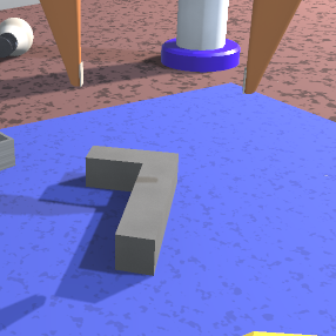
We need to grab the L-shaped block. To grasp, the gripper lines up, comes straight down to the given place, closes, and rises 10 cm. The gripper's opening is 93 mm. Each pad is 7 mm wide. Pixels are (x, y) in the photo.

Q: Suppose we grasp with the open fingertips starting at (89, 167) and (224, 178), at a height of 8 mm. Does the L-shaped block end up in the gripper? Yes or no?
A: No
